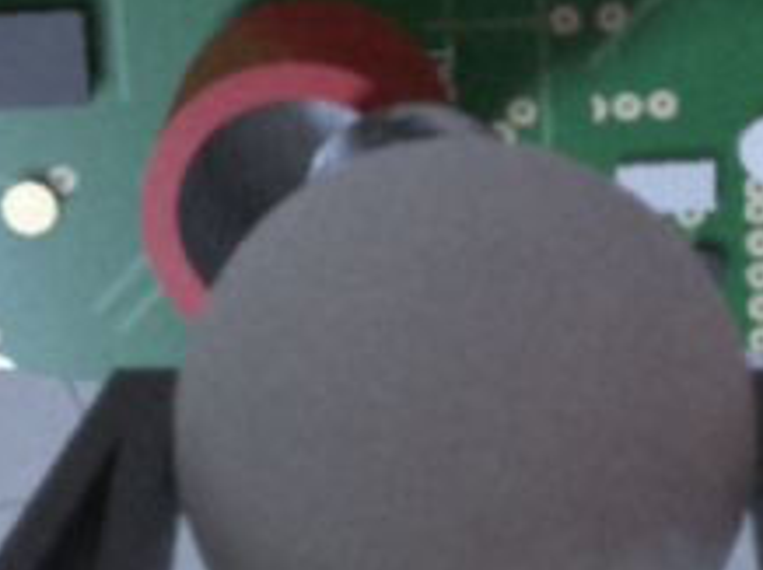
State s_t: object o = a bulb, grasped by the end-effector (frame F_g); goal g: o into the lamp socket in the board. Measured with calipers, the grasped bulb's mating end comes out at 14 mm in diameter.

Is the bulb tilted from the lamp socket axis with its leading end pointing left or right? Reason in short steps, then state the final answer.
Leading end at [413, 211]
30 mm back along its center line: [464, 424]
If it were straight, that would be at [400, 427]
The difference has a component of 62.9 px right
At about 21.37 px/mm, that's 62.9 / 21.37 = 2.9 mm
Its back end leans asin(2.9 / 30) = 6° that way, so its leading end points left
So: left
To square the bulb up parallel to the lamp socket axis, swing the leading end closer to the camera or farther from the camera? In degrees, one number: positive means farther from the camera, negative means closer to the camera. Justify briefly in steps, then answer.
If it were straight, the bulb would be seen about 20° from end-on
It's seen about 20° from end-on
Its back end leans 20 - 20 = 0°
So: 0
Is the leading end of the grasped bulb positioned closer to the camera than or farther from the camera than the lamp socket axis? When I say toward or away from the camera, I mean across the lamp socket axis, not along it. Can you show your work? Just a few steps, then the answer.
Leading end at [413, 211], lamp socket at [297, 215]
Gap along the axis ≈ 2.0 mm
Pushed straight in, it lands at [414, 199]
Its miss has a component of 29.6 px closer to the camera
Scale that way ≈ 15.99 px/mm
Offset = 29.6 / 15.99 = 1.9 mm
So: closer
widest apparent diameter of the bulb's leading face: 229 px
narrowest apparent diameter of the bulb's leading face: 215 px
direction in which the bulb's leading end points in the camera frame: [-0.10, -0.21, 0.97]
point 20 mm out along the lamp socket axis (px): [271, 346]
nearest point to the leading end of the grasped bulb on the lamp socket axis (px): [294, 226]
